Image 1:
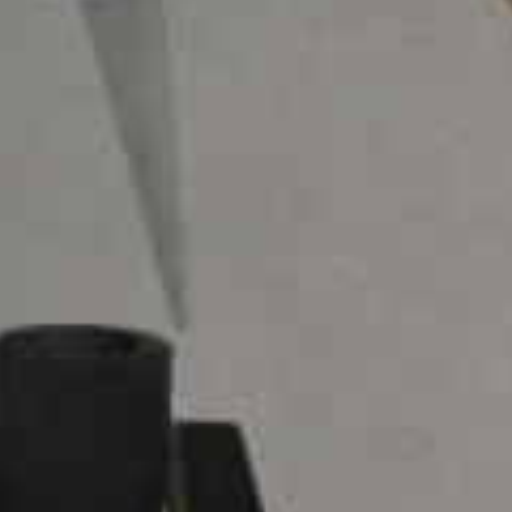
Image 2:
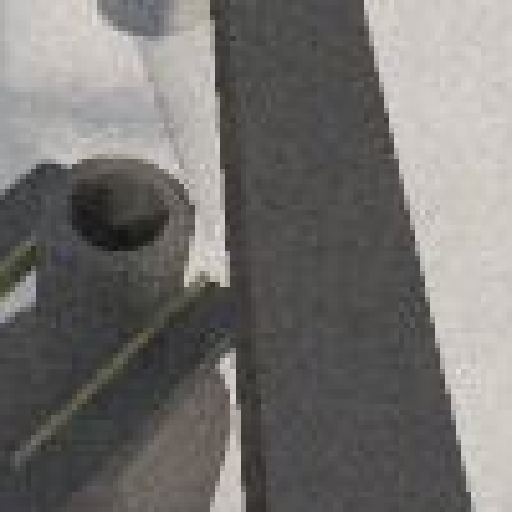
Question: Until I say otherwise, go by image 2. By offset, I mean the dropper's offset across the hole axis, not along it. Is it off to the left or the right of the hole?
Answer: right

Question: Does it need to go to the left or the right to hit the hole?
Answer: left

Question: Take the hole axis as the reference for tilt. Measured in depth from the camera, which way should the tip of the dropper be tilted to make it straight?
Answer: Away from the camera

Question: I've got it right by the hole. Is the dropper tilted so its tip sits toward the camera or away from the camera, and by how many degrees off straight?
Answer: Tip toward the camera, 4°

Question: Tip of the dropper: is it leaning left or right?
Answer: Right.

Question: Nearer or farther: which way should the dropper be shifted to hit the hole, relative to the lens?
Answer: Farther
